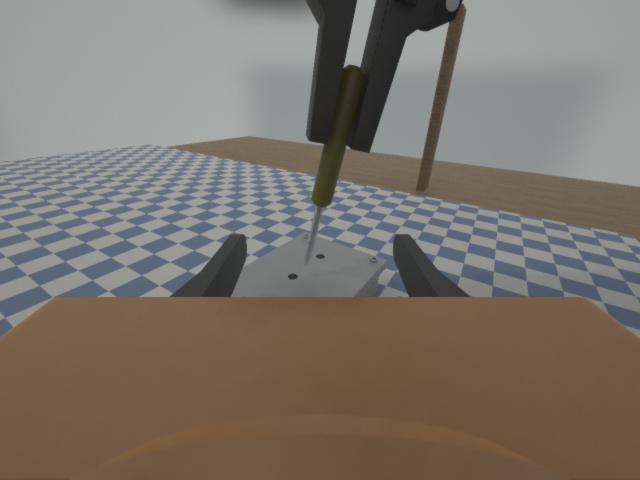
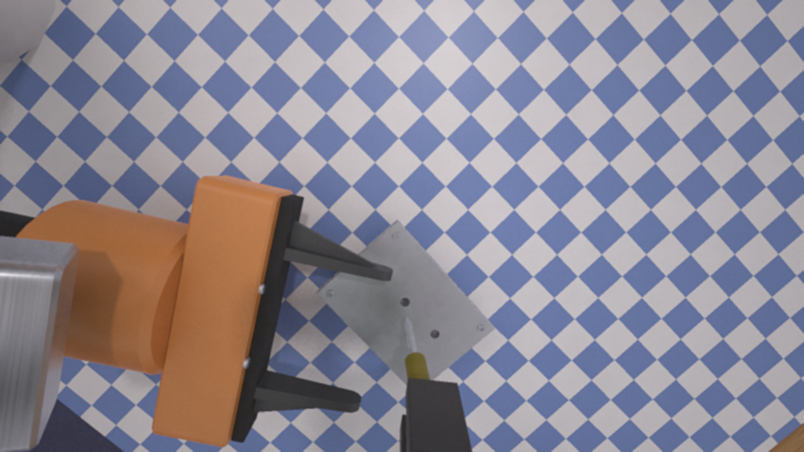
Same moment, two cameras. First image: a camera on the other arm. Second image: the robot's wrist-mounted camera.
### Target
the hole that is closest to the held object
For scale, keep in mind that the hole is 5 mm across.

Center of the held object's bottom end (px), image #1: (305, 265)
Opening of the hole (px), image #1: (292, 276)
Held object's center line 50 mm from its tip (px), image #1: (330, 162)
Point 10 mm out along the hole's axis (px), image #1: (292, 259)
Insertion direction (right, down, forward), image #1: [-0.03, 0.89, 0.46]
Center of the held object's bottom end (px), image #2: (406, 317)
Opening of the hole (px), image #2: (405, 302)
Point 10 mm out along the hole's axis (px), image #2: (405, 309)
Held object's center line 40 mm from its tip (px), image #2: (417, 372)
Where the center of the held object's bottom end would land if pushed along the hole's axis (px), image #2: (406, 313)
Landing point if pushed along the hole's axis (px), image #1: (305, 274)

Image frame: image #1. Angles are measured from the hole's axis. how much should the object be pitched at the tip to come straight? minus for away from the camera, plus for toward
-7°

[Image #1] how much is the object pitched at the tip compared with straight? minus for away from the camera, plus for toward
+7°

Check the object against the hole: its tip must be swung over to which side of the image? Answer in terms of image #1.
Right

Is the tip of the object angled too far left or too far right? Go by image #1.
Too far left

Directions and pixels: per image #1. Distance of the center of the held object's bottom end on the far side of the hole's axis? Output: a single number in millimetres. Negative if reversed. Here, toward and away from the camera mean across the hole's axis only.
1.7

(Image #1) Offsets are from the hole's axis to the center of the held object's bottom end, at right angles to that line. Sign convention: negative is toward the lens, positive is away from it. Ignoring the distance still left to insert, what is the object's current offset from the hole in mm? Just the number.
1.7

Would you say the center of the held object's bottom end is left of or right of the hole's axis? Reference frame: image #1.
Right

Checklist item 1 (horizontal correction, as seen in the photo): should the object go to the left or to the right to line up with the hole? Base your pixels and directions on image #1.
Left
